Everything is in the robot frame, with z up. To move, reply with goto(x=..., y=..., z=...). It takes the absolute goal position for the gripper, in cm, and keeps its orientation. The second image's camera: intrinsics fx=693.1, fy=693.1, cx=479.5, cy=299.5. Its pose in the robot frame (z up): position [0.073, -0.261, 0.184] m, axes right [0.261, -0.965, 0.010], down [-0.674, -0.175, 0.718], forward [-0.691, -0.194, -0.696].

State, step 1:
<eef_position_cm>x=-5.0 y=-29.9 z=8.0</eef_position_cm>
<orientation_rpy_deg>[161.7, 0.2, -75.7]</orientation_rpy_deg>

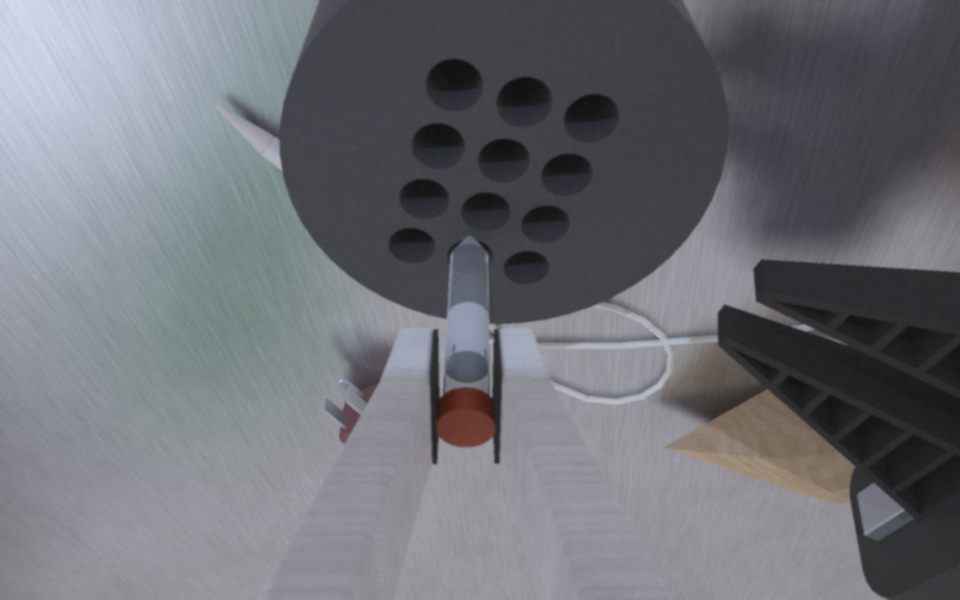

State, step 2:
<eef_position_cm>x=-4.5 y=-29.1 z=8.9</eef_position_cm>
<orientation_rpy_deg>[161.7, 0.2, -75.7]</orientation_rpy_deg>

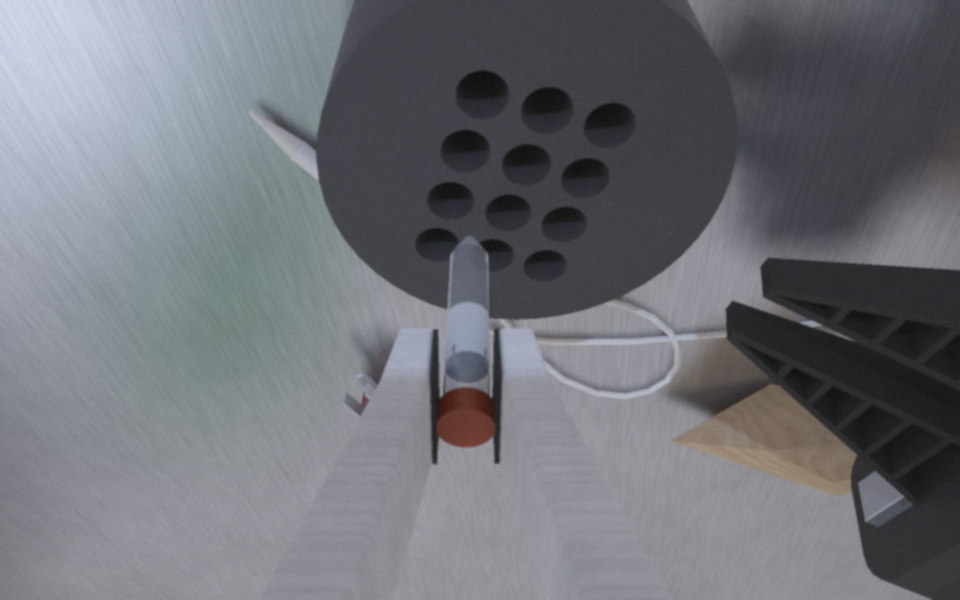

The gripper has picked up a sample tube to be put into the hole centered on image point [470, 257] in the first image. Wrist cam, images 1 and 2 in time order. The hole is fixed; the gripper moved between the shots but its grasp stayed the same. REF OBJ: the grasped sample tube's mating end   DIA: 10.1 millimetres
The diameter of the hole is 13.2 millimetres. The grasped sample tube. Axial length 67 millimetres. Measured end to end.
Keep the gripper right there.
goto(x=-4.5, y=-29.1, z=8.9)

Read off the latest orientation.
[161.7, 0.2, -75.7]
